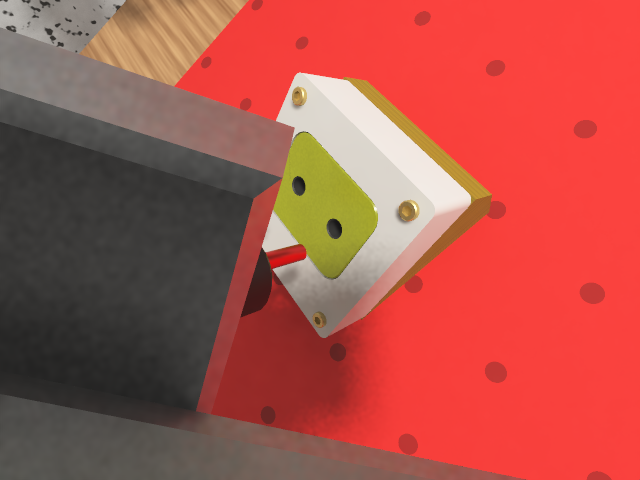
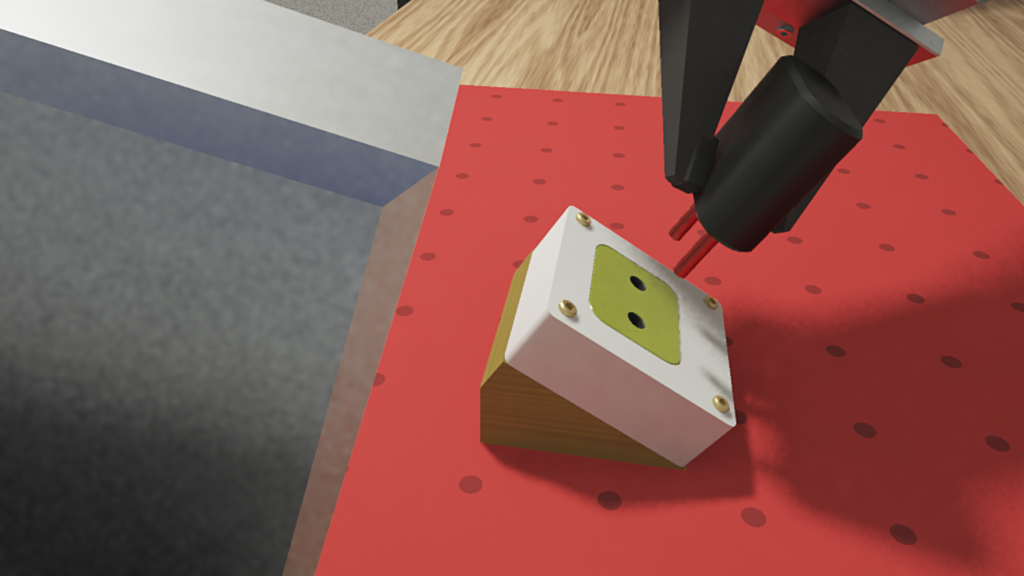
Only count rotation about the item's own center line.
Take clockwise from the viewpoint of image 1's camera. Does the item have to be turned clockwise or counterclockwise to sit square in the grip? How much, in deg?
Counterclockwise, 10 degrees
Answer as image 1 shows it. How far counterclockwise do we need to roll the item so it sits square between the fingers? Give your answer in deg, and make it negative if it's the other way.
10
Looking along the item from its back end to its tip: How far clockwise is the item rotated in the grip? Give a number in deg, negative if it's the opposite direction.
10
